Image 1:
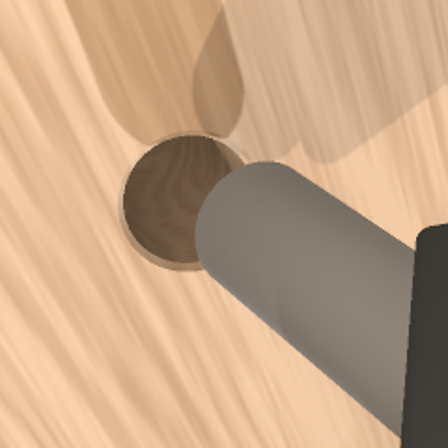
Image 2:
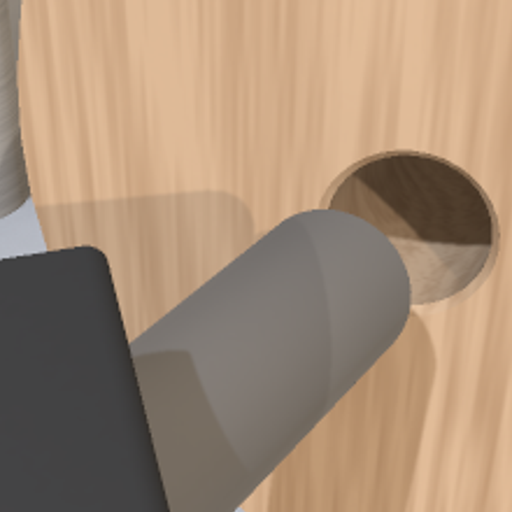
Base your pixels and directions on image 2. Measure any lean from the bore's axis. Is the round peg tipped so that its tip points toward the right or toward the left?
Its tip points toward the right.

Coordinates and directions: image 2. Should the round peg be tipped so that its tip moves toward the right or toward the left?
Its tip should move toward the left.

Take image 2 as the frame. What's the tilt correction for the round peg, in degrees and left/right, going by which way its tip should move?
8° left

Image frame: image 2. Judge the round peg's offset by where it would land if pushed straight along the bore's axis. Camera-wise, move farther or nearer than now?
Nearer

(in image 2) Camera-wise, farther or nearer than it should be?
Farther

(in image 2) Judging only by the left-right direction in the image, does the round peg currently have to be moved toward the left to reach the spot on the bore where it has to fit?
No

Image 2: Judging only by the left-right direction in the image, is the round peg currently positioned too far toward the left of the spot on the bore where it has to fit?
Yes

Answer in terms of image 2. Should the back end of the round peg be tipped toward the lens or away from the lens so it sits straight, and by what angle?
Away from the lens, 2°
